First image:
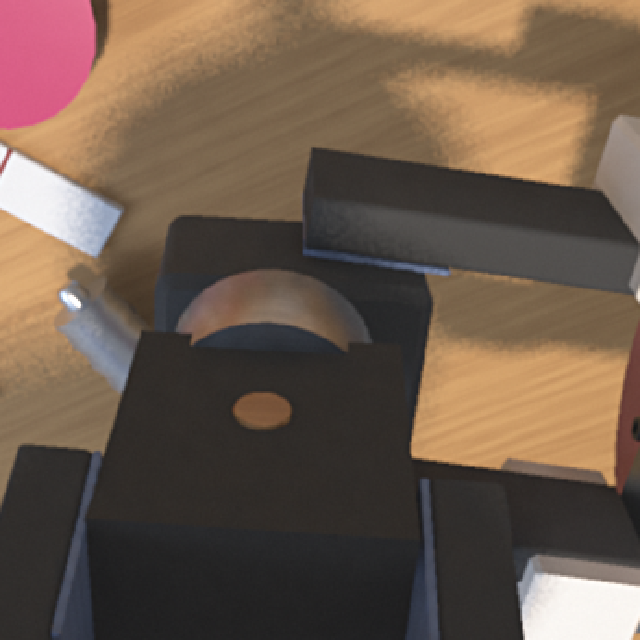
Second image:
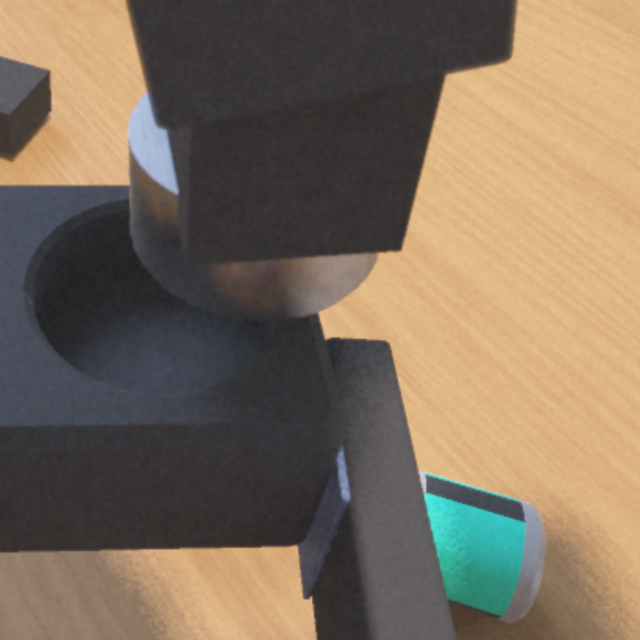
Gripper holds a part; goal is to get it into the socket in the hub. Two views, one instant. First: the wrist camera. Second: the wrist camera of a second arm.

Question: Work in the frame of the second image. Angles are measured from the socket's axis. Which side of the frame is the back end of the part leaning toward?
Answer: Left
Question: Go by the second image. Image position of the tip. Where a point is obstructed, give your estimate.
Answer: (252,235)
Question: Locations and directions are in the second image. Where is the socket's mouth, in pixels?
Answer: (155,286)
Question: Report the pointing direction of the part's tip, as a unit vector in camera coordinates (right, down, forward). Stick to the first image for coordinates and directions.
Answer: [0.07, -0.54, 0.84]
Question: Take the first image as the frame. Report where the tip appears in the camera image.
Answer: (272,354)
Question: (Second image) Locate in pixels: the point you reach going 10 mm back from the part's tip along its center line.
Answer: (259,166)
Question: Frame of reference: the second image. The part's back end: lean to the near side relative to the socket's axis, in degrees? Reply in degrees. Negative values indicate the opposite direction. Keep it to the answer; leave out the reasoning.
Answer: -2
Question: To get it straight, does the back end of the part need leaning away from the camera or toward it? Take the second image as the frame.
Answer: Toward the camera
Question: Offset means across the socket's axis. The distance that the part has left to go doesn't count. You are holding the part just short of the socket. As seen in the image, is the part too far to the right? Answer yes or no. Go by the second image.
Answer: Yes
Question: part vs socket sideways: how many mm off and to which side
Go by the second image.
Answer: 10.2 mm, right
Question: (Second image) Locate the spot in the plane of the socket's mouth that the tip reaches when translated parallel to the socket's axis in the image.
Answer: (245,270)
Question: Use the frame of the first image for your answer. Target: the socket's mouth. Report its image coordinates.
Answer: (284,399)
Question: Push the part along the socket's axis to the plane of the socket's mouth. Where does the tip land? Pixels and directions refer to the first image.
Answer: (272,334)
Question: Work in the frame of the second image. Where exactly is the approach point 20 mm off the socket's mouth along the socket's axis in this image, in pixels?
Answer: (167,154)
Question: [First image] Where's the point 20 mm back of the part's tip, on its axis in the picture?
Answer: (264,440)
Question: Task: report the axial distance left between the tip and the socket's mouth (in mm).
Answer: 5.9
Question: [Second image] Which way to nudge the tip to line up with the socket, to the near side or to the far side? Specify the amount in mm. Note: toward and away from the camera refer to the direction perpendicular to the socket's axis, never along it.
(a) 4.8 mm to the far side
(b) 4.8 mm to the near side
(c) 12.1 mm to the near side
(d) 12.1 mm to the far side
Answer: b
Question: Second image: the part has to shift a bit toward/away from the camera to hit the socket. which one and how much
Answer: toward, 4.8 mm
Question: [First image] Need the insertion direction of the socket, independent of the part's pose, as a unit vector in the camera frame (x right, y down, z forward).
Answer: [0.02, -0.50, 0.87]
